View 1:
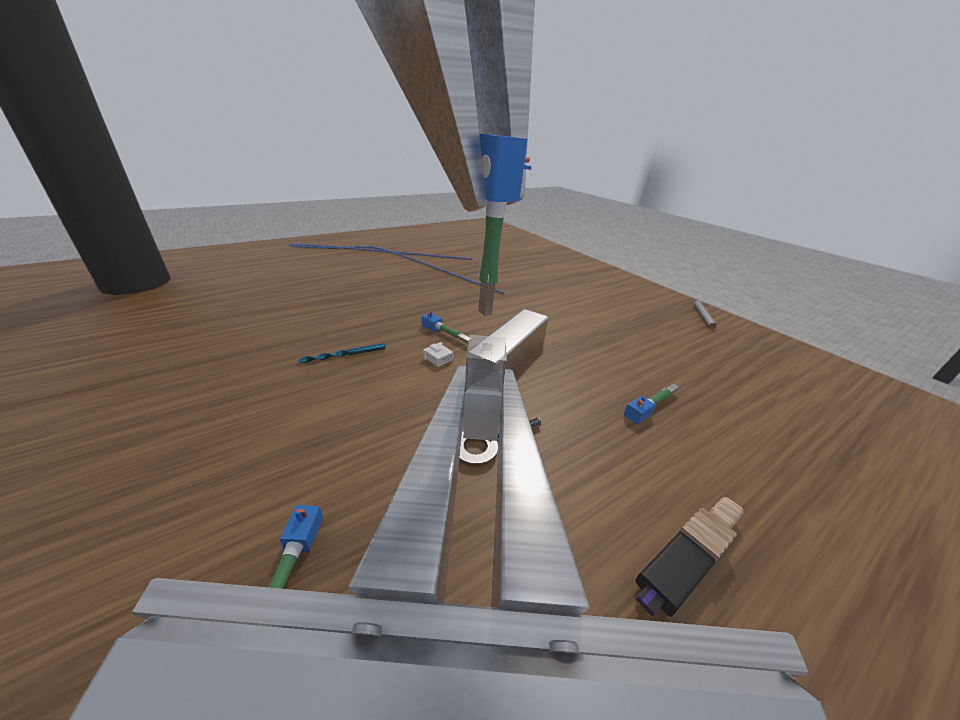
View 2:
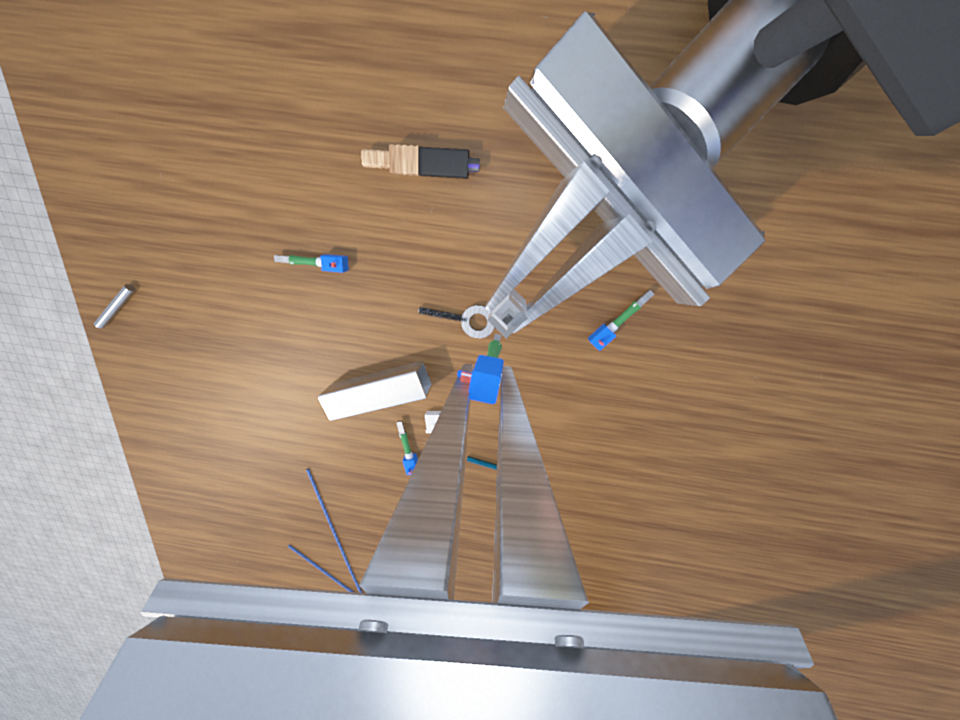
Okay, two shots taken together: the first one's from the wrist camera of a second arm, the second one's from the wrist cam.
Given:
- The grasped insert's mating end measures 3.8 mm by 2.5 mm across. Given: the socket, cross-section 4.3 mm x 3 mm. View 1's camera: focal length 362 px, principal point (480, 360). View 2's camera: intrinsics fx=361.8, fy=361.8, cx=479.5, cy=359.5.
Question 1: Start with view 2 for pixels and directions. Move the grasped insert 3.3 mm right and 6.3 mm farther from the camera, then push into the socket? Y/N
No. That move goes the wrong way. Swing the grasped insert's back end 2° right, pivoting on its tip. Twist it 34° clockwise, as seen from its back end. Move the grasped insert 3.3 mm right and 6.3 mm closer to the camera. Then push it straight in.

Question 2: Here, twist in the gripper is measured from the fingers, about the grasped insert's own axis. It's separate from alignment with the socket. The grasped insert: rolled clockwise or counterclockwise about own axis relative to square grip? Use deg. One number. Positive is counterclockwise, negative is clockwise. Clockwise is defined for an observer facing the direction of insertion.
-7

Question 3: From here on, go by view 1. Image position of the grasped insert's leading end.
(484, 312)

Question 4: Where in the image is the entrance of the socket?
(487, 347)

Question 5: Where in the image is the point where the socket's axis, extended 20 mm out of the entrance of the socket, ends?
(492, 282)

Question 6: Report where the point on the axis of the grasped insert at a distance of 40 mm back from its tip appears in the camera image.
(500, 159)

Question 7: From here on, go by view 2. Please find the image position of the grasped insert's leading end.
(497, 338)

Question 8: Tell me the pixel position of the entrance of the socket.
(507, 319)

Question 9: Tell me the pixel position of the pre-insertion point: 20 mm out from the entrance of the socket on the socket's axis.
(506, 334)

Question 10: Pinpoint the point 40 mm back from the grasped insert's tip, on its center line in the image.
(485, 381)

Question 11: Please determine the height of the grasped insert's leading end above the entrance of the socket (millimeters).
7.5 mm

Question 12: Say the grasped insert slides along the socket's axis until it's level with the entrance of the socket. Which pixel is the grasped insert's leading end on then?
(498, 332)

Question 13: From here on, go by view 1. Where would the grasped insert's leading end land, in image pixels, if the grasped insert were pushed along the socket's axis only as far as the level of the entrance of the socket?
(483, 334)

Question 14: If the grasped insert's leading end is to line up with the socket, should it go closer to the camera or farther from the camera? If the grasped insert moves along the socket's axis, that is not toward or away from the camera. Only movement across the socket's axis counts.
closer

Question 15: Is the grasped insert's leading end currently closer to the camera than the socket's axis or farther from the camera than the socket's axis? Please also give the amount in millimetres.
farther, 7.0 mm

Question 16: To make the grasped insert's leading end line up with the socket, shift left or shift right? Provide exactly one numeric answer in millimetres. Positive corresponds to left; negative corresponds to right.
-1.4

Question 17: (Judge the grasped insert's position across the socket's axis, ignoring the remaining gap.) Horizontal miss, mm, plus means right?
-1.4 mm
